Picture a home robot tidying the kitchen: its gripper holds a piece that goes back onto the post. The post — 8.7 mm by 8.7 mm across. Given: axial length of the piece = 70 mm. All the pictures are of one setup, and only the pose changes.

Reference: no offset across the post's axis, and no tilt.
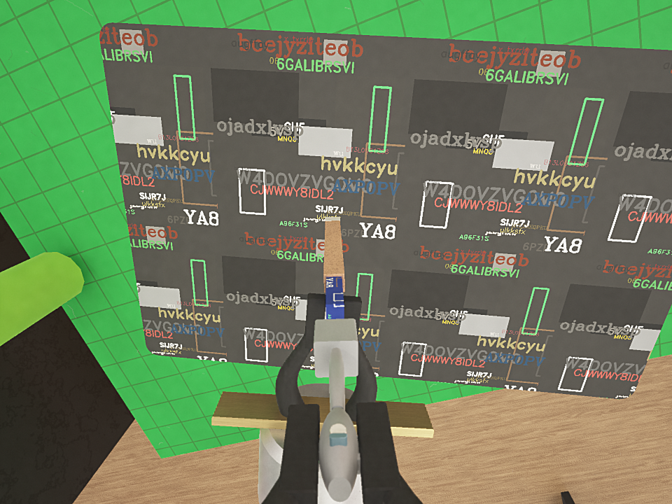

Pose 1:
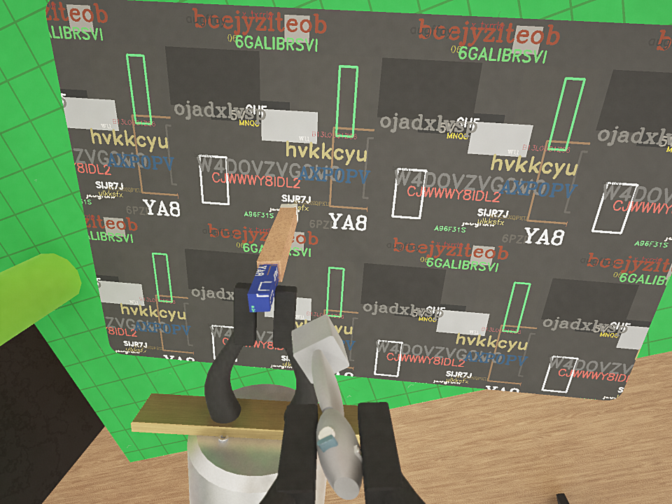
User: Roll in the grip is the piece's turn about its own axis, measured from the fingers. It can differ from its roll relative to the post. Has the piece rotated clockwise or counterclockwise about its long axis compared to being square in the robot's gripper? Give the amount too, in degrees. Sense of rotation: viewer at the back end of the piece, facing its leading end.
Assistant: 24 degrees counterclockwise
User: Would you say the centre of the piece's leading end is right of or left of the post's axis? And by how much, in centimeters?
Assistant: 2.71 cm right
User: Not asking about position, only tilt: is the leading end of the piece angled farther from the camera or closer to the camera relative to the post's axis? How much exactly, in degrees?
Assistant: 2 degrees farther
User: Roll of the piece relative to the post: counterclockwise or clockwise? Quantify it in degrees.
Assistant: 24 degrees counterclockwise
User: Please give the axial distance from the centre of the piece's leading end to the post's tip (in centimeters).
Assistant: 0.16

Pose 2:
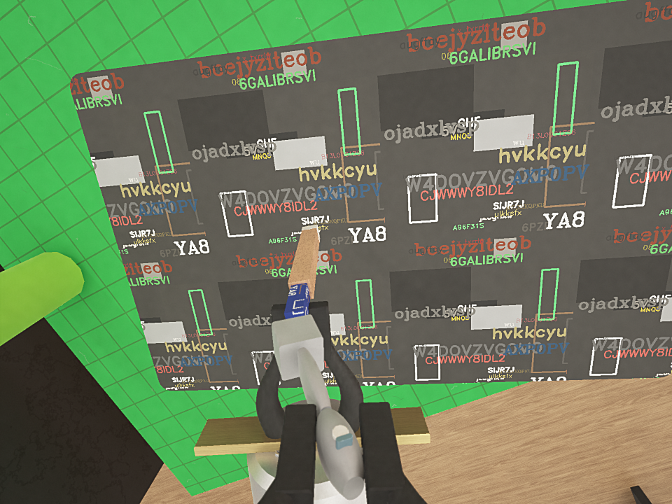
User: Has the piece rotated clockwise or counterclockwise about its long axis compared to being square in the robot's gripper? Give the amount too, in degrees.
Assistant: 1 degree clockwise
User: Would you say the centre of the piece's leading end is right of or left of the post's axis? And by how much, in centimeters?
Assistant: 0.00 cm
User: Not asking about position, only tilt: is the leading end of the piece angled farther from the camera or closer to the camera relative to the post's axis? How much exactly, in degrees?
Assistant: 2 degrees closer
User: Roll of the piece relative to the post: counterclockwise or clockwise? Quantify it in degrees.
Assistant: 9 degrees clockwise
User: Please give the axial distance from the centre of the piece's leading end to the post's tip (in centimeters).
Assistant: 1.20

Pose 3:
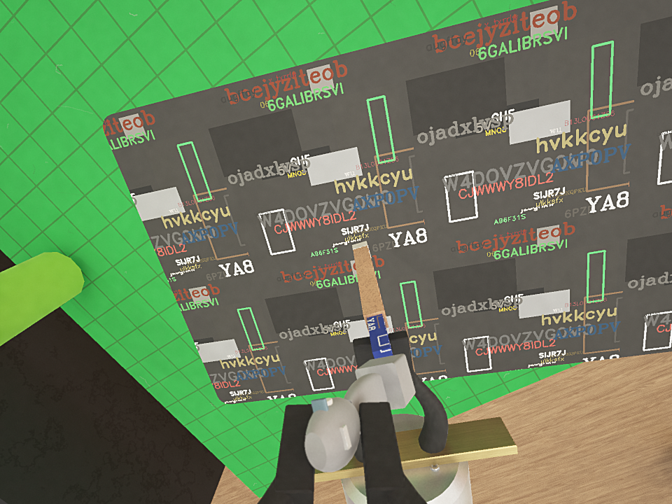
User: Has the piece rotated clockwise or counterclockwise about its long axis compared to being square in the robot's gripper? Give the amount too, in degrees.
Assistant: 14 degrees counterclockwise
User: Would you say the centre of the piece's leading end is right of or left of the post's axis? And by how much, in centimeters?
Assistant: 0.17 cm right
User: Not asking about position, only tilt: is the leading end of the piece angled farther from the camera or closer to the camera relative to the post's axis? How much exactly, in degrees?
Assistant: 28 degrees farther
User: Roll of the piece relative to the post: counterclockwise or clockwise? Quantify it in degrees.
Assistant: 4 degrees counterclockwise
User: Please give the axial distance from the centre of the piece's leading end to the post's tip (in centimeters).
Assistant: 1.65

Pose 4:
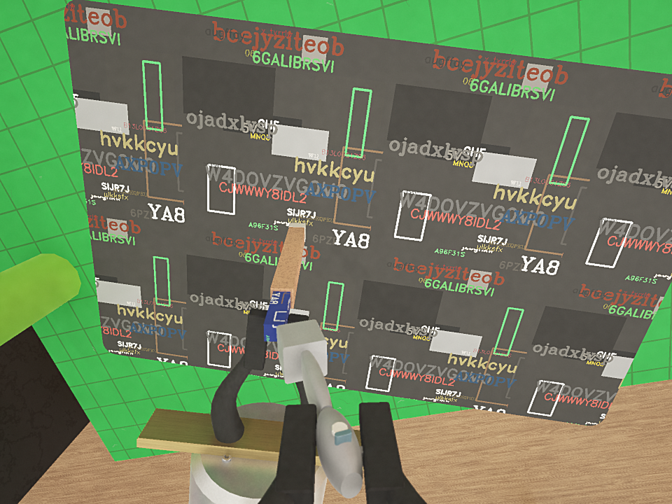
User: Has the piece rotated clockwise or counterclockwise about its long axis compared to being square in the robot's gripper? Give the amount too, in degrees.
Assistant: 1 degree clockwise
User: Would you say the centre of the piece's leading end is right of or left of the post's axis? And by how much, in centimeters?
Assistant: 1.04 cm right
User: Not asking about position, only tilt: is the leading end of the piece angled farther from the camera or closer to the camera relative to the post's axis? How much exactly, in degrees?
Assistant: 4 degrees farther
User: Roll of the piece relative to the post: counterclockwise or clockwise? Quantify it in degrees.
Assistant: 3 degrees counterclockwise
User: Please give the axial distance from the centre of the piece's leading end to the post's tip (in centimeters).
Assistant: 0.26

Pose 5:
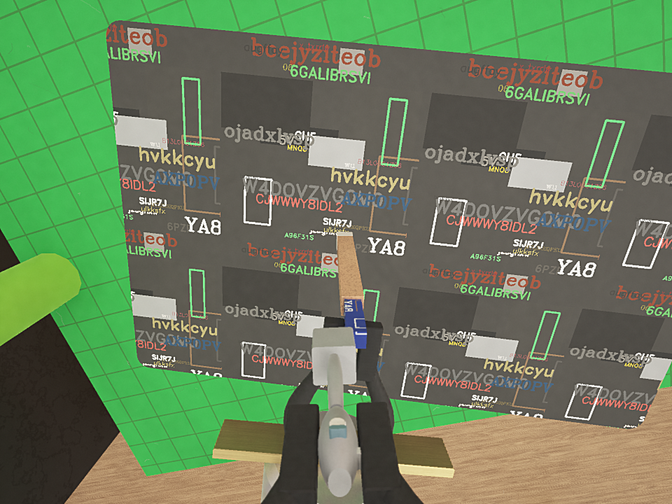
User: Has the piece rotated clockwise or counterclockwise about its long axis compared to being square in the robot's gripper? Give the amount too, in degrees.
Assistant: 0 degrees
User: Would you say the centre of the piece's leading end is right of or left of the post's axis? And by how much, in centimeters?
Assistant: 1.04 cm left
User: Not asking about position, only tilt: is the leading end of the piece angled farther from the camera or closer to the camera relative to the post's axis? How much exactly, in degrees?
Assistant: 5 degrees farther
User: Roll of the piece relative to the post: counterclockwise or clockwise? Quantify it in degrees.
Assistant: 2 degrees counterclockwise
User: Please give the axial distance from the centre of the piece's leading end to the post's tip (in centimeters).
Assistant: 0.09

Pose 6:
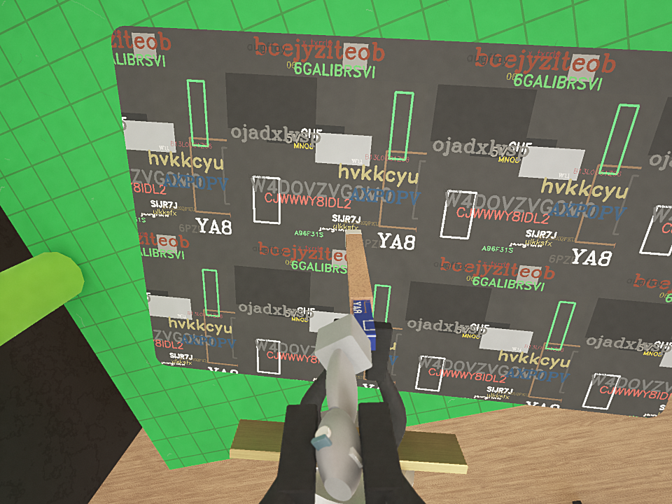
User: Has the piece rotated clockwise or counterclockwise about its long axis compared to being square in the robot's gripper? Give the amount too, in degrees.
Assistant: 30 degrees counterclockwise
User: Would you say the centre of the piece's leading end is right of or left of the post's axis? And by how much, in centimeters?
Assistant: 0.92 cm left
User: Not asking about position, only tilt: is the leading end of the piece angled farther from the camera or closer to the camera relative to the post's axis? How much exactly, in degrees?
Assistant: 0 degrees
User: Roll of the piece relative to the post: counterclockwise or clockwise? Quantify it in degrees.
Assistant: 30 degrees counterclockwise
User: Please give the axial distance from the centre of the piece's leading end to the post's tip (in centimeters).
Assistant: 0.16
